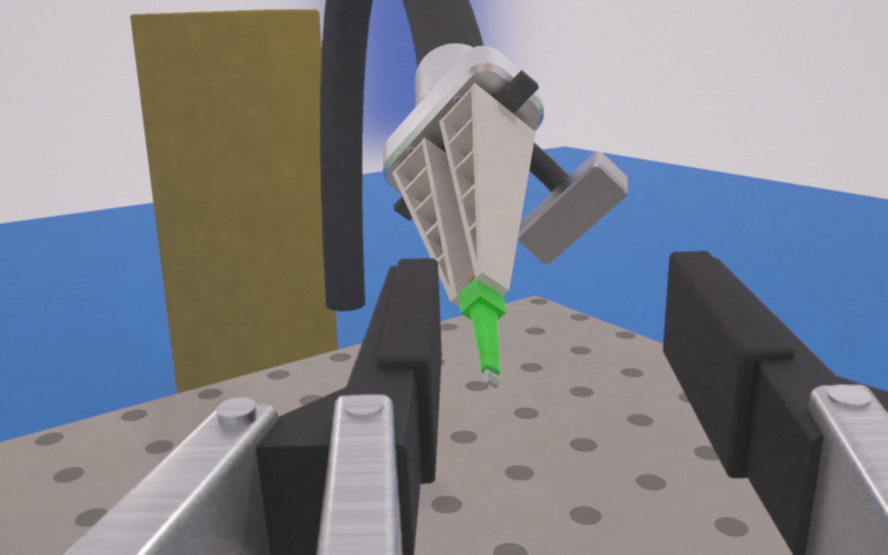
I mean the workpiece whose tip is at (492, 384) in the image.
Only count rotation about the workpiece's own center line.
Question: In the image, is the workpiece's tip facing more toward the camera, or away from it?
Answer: toward
